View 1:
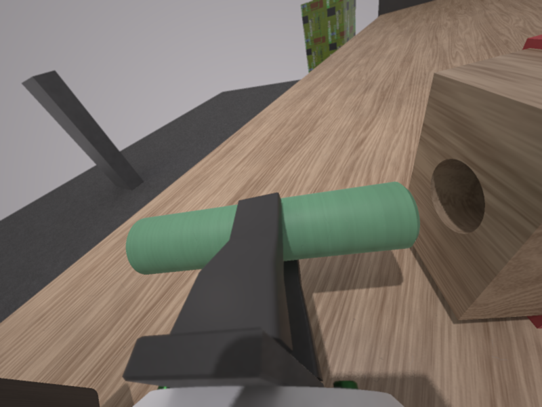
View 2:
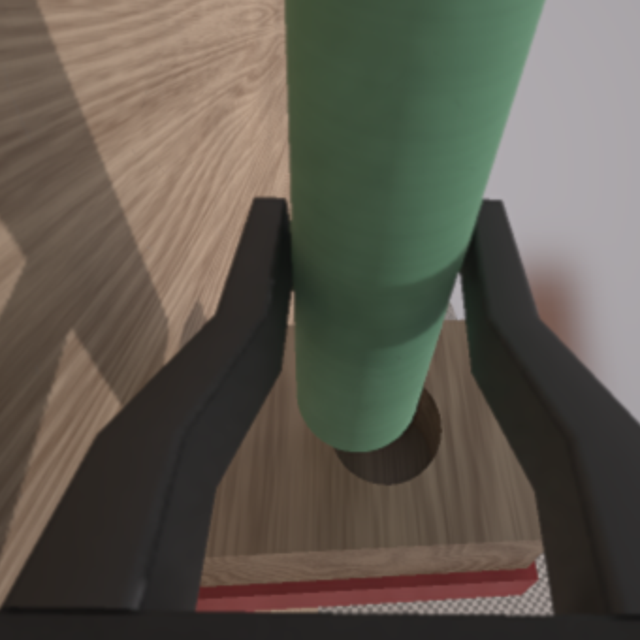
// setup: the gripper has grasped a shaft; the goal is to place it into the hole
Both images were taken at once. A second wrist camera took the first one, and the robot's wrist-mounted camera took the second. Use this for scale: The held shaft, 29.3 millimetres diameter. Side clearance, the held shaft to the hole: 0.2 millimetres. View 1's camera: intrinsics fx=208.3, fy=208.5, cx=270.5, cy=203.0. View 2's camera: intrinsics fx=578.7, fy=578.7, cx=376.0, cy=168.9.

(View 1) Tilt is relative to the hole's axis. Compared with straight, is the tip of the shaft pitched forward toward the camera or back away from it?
The tip is pitched back away from the camera.
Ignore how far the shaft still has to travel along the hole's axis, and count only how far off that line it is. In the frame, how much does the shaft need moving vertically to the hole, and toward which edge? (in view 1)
4.1 mm, toward the top edge
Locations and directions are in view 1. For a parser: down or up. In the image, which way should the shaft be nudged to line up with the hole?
up
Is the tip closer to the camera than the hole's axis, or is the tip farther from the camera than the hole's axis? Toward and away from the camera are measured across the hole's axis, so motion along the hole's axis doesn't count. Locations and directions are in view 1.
Farther
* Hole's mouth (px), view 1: (453, 196)
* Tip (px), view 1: (403, 214)
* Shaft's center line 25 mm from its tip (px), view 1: (344, 221)
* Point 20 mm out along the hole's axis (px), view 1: (398, 205)
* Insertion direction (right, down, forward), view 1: [0.97, -0.17, -0.18]
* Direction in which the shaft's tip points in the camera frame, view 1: [0.98, -0.14, -0.15]
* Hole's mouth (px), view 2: (385, 423)
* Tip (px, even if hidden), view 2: (356, 392)
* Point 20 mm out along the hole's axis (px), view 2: (389, 390)
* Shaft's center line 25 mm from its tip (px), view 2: (363, 341)
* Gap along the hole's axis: 16.4 mm
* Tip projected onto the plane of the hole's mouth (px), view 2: (356, 419)
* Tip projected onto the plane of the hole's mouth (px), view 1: (445, 207)
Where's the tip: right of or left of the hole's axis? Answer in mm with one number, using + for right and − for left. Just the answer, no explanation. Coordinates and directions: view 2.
-7.9
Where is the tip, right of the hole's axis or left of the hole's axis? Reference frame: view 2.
Left
